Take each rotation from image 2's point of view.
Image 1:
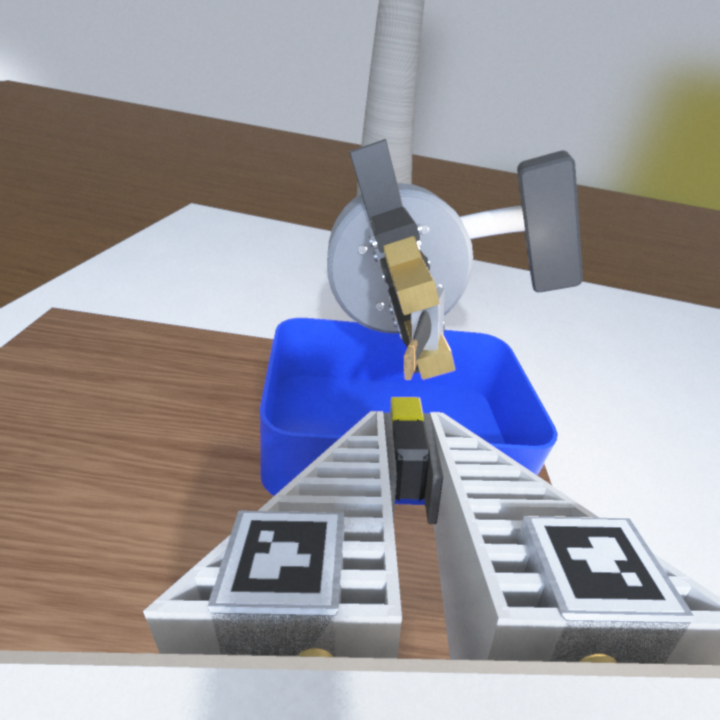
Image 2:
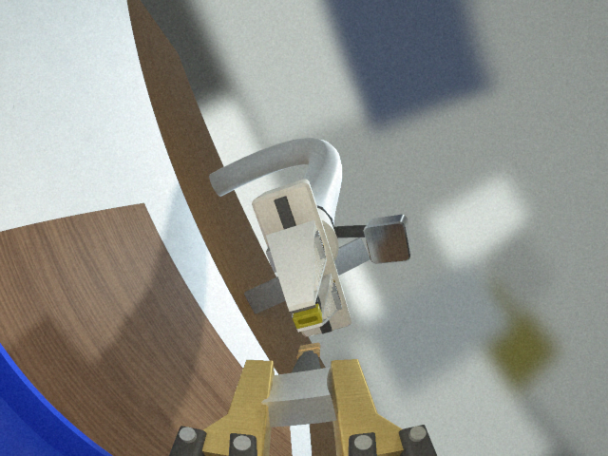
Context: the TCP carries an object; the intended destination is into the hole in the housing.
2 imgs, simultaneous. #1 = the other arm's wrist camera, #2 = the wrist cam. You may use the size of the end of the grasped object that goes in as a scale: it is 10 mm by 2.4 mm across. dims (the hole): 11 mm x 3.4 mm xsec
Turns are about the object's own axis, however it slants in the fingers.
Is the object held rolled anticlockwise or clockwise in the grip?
anticlockwise

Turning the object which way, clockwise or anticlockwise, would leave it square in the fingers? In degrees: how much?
clockwise, 13°
